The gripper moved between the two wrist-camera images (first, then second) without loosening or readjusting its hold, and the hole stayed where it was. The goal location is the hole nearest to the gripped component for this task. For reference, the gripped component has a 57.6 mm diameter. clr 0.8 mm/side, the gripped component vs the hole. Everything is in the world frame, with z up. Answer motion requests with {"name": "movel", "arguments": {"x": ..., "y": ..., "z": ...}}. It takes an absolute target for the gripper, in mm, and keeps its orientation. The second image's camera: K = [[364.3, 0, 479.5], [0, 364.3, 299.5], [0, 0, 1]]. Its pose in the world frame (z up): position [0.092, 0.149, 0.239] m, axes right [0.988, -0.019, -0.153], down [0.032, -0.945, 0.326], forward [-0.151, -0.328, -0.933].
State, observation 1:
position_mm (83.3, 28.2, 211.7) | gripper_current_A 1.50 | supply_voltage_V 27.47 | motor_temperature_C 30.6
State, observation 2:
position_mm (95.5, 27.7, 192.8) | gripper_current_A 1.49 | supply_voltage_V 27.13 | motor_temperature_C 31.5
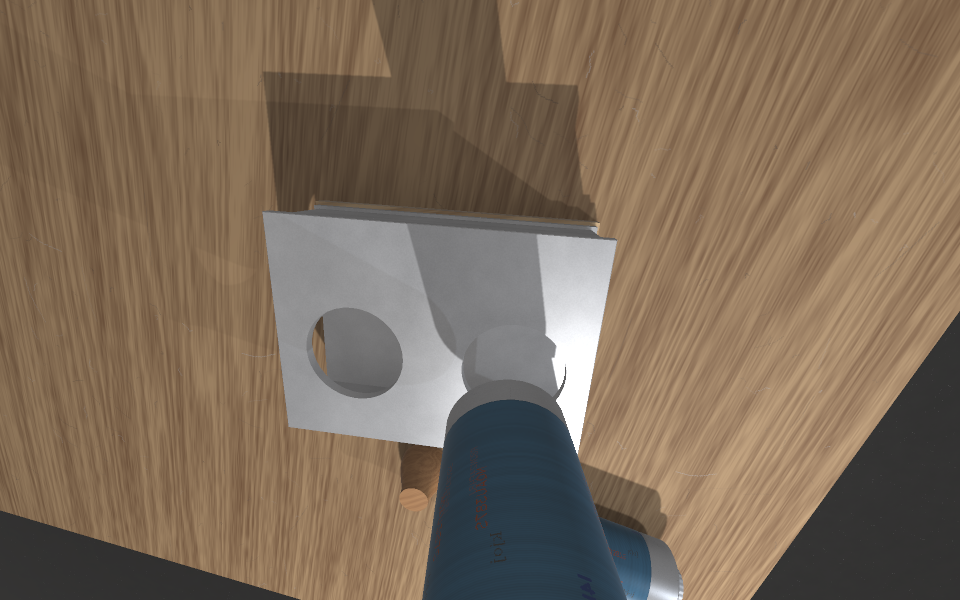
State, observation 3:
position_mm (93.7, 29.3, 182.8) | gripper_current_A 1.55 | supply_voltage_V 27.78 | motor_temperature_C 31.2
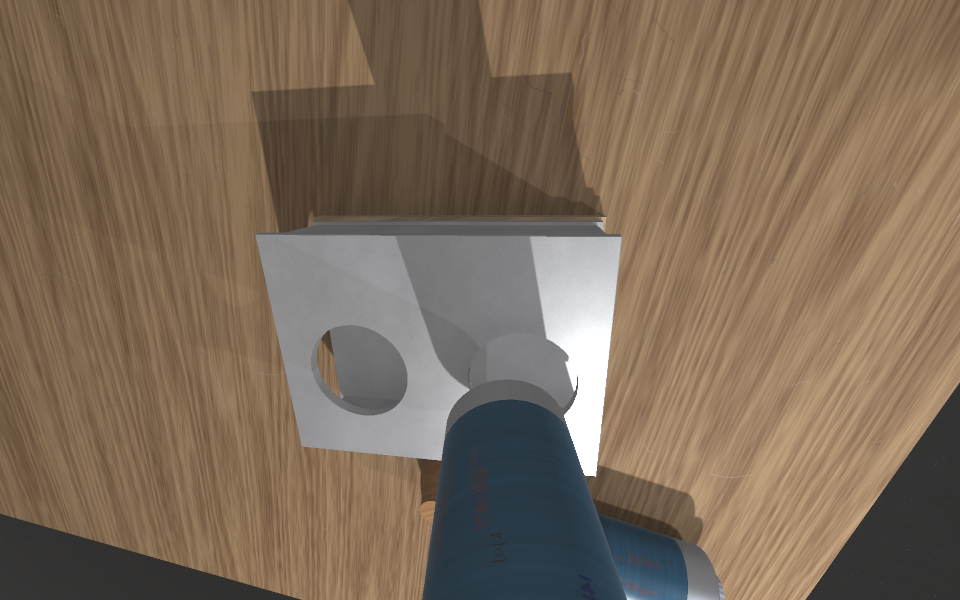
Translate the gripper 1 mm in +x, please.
{"name": "movel", "arguments": {"x": 94.7, "y": 29.3, "z": 182.8}}

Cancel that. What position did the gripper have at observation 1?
(83.3, 28.2, 211.7)

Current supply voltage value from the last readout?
27.78 V
